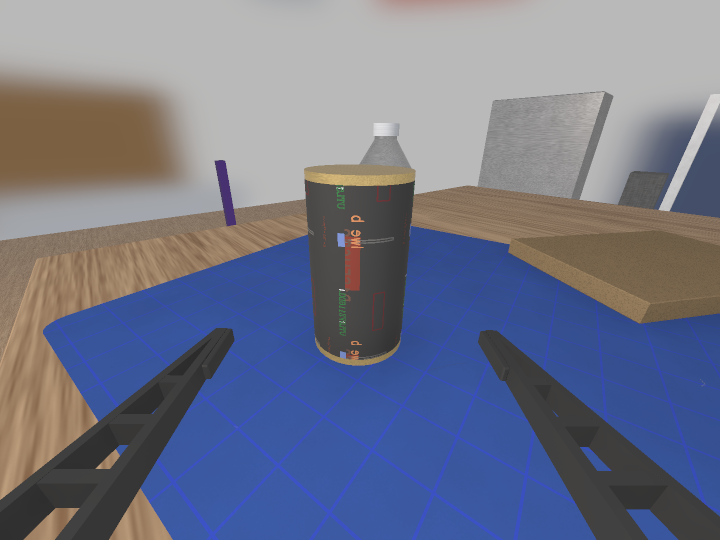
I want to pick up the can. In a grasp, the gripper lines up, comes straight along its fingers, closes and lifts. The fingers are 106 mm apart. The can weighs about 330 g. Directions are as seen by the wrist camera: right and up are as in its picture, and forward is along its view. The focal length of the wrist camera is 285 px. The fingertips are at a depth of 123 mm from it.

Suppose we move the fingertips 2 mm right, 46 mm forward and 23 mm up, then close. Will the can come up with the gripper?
No.

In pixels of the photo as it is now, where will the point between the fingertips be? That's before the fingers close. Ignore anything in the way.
(360, 278)

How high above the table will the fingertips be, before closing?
63 mm
